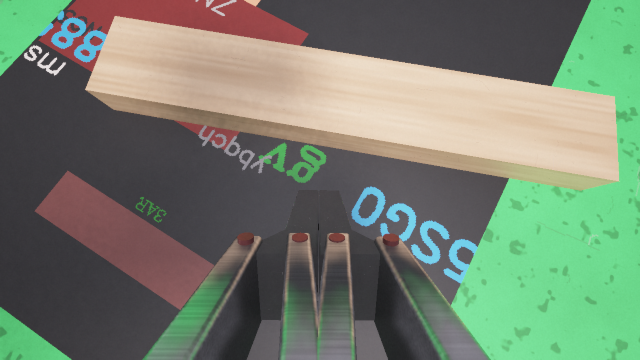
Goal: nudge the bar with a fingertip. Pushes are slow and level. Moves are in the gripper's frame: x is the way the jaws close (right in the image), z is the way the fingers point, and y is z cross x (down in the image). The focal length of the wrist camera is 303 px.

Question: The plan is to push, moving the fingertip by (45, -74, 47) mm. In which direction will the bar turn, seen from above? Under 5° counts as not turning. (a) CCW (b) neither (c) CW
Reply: a

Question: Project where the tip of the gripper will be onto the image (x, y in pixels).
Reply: (409, 40)
